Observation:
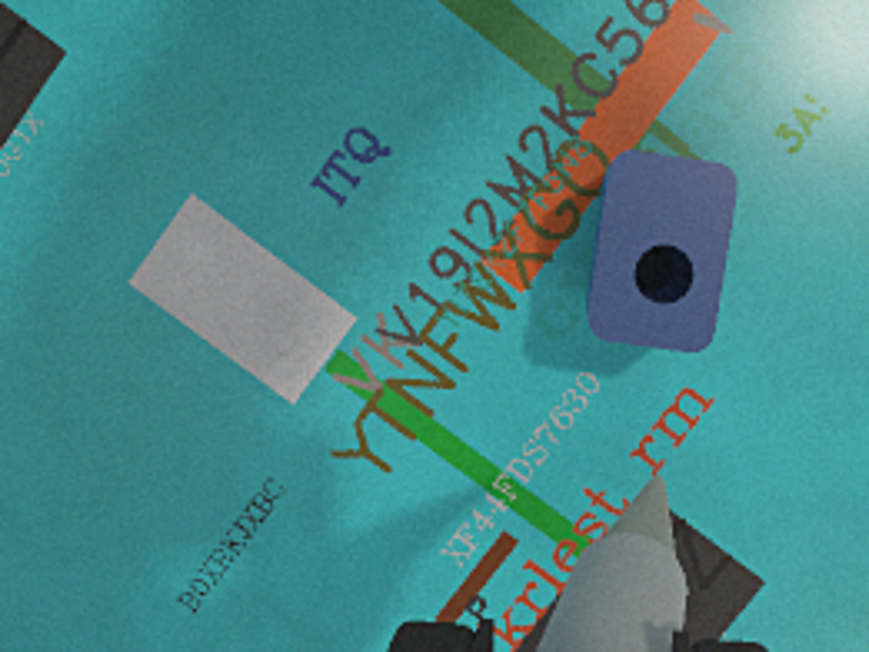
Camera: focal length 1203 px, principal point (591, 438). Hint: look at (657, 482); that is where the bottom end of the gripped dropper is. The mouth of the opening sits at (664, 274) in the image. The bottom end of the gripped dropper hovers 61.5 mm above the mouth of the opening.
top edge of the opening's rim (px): (664, 244)
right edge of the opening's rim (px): (693, 274)
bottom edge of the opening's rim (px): (663, 304)
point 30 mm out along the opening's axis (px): (677, 282)
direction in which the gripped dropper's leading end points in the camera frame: [0.12, -0.20, 0.97]
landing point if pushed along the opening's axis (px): (635, 414)
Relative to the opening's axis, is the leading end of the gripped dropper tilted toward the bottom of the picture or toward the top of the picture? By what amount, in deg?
up, 1°
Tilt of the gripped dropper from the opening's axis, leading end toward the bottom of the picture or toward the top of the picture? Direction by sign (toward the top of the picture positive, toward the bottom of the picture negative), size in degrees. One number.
1
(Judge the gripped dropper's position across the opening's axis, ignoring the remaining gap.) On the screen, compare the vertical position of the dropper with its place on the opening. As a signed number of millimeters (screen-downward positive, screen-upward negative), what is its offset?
+26 mm
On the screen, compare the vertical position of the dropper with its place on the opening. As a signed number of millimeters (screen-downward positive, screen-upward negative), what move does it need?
-26 mm
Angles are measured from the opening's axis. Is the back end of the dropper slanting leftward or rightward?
It slants leftward.
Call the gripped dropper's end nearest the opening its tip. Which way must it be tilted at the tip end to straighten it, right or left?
left
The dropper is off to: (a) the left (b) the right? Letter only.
a
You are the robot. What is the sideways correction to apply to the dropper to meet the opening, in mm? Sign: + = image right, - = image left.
+5 mm
